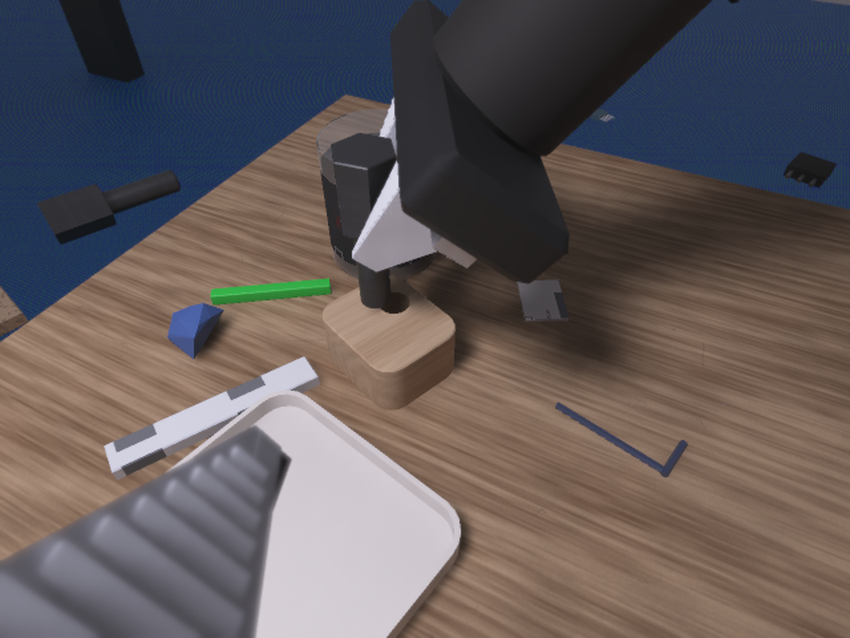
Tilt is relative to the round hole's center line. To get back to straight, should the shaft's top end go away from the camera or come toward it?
Away
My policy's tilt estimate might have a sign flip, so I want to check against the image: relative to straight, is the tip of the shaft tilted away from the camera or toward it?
The tip is tilted away from the camera.
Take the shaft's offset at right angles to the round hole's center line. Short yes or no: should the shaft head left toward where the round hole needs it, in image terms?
No
